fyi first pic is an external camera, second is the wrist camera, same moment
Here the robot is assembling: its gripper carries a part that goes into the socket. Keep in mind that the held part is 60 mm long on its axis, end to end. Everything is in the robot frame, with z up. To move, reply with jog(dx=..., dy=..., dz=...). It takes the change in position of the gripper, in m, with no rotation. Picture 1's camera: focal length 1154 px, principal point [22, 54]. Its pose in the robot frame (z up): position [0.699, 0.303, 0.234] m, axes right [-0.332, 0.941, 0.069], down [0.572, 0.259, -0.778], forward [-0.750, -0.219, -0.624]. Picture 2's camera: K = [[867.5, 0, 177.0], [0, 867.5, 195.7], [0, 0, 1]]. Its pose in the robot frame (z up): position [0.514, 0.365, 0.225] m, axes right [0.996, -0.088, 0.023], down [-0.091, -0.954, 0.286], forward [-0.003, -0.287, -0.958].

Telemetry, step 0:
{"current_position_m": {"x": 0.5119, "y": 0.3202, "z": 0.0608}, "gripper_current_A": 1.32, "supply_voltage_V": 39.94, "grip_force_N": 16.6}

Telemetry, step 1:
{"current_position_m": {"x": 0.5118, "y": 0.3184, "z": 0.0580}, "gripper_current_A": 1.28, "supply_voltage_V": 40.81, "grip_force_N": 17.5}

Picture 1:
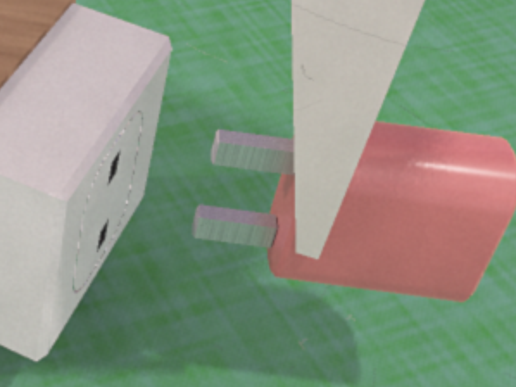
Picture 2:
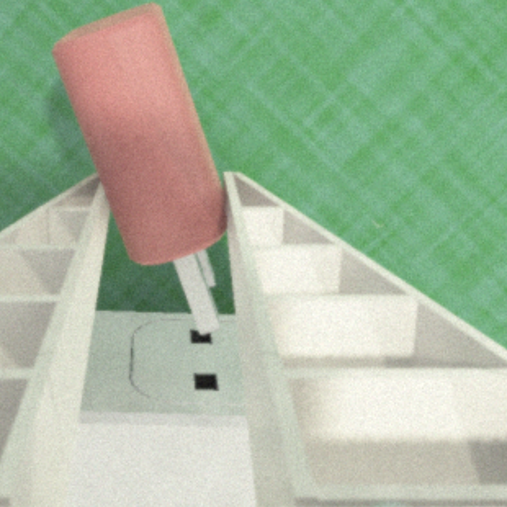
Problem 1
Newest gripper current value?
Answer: 1.28 A
